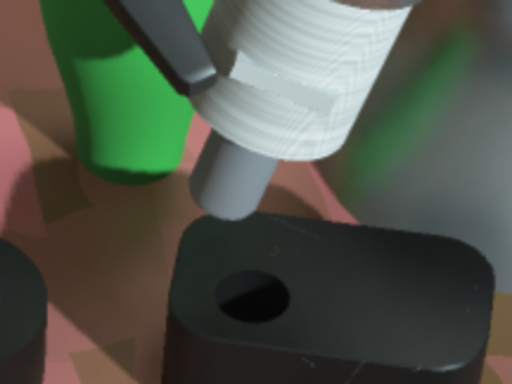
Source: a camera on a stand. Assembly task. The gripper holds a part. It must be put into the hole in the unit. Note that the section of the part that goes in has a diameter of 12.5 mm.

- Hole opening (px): (252, 296)
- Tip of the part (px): (220, 198)
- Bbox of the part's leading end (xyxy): [189, 176, 250, 219]
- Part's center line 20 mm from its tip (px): (263, 106)
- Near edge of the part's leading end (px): (218, 217)
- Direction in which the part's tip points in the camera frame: [-0.27, 0.67, 0.69]
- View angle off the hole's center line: 46 degrees
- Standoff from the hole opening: 26.6 mm
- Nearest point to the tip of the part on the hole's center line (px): (264, 184)
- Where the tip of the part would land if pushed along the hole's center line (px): (209, 309)
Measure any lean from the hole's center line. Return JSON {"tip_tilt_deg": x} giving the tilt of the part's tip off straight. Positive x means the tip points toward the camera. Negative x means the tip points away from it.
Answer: {"tip_tilt_deg": 7}
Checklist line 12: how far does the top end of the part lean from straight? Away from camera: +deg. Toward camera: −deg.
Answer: 7°
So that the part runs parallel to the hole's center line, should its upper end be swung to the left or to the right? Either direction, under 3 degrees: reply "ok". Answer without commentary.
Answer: Left
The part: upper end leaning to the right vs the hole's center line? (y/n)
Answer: Yes
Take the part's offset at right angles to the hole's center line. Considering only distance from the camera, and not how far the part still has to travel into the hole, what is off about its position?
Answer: It is too close to the camera
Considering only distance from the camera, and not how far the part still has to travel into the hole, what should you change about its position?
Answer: Move it farther from the camera
